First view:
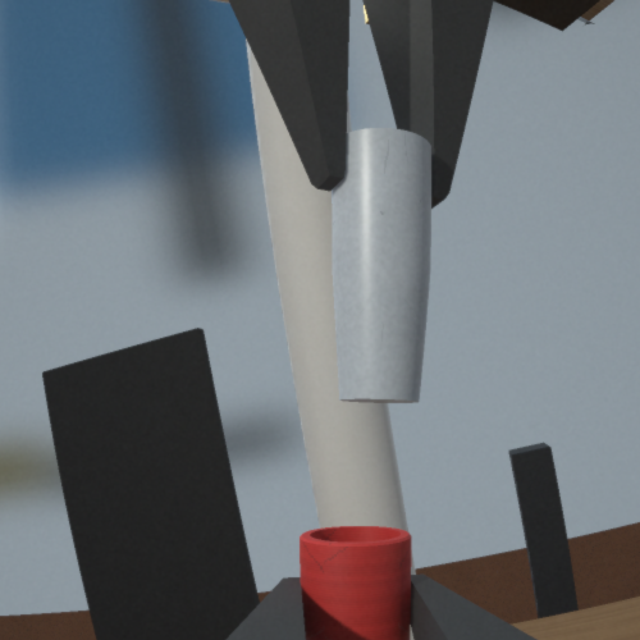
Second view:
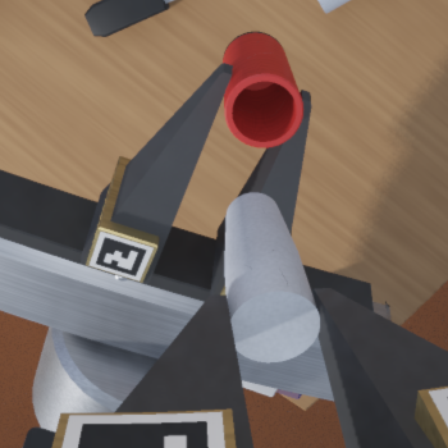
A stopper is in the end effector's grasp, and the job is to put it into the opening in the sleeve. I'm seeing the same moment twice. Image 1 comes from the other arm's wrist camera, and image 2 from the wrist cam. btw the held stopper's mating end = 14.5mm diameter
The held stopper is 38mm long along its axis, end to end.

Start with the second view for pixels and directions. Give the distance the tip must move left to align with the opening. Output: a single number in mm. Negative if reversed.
-5.8
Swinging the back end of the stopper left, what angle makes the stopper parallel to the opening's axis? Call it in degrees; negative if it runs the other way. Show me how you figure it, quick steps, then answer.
Tip at (252, 216)
30 mm back along its center line: (269, 298)
If it were straight, that would be at (260, 298)
The difference has a component of 8.0 px right
At about 5.69 px/mm, that's 8.0 / 5.69 = 1.4 mm
Its back end leans asin(1.4 / 30) = 3° that way, so its tip points left
So: 3
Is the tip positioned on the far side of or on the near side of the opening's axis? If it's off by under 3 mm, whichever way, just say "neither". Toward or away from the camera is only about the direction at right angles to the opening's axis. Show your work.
The second view: tip at (252, 216), opening at (264, 112)
The first view: tip at (379, 401), opening at (355, 534)
Let g be the gap along the axis, d the offset away from the second view's camera, and s the offset to the right in the second view
s ≈ -5.8 mm
In the second view it looks 21.4 mm out along the axis: 0.36 g + 0.93 d + 0.05 s = 21.4
In the first view it looks 18.8 mm out along the axis: 0.99 g - 0.14 d + 0.1 s = 18.8
Solving: g = 21.7 mm, d = 14.9 mm
So: Far side
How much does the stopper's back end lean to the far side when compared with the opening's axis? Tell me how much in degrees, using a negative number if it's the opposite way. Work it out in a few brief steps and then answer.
Tip at (252, 216)
30 mm back along its center line: (269, 298)
If it were straight, that would be at (260, 298)
The difference has a component of 1.0 px to the far side
At about 4.51 px/mm, that's 1.0 / 4.51 = 0.2 mm
Its back end leans asin(0.2 / 30) = 0° that way
So: 0
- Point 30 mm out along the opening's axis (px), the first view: (352, 354)
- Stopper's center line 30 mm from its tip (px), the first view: (381, 200)
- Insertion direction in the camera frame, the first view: [0.01, 1.00, -0.05]
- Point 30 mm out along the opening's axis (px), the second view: (274, 166)
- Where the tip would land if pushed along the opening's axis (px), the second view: (248, 172)
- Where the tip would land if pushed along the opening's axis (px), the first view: (380, 551)
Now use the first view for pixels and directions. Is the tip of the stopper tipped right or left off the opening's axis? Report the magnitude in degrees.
Left, 2°
